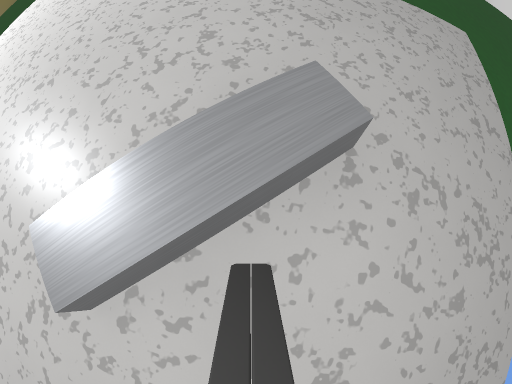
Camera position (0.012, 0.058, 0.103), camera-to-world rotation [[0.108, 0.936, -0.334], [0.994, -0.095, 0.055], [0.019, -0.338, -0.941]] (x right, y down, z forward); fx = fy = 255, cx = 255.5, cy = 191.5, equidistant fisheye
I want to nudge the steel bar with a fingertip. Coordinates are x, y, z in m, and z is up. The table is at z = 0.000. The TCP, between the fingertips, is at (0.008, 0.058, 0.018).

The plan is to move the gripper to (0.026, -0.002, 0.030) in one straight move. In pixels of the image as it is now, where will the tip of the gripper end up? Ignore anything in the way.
(74, 324)

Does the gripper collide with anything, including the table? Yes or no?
No

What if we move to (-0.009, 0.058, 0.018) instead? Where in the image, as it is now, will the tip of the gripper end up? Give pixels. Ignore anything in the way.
(245, 219)

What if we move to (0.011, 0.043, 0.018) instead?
(206, 279)

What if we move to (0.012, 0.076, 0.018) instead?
(306, 272)
